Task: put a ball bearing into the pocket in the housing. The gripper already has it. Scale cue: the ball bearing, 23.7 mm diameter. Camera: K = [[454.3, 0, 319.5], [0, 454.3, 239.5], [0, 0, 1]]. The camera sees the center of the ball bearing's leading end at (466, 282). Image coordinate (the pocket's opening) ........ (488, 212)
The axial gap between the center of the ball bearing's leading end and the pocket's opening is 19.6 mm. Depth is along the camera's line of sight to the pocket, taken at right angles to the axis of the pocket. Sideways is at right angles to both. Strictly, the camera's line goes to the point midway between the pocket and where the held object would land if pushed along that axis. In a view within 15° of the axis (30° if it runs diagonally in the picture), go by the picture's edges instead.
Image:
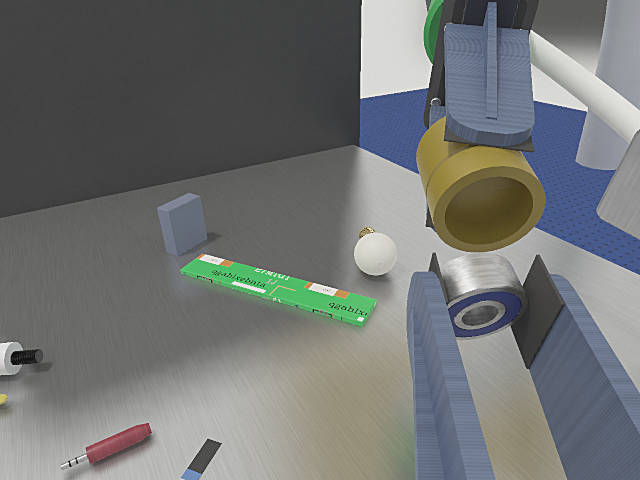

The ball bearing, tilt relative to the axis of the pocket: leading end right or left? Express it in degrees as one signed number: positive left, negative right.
3

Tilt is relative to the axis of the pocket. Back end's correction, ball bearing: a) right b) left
b

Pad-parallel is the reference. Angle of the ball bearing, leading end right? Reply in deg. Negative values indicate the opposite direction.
-7

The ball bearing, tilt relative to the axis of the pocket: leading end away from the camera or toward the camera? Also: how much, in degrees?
toward, 9 deg

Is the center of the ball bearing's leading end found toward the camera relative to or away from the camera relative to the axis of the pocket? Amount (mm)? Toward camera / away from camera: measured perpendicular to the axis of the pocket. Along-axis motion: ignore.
away, 3 mm
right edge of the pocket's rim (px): (532, 197)
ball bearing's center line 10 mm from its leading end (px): (479, 315)
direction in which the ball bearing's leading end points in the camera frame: [-0.11, -0.73, 0.67]
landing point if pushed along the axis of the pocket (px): (451, 233)
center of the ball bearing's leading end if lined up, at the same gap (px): (509, 261)
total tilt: 9 deg
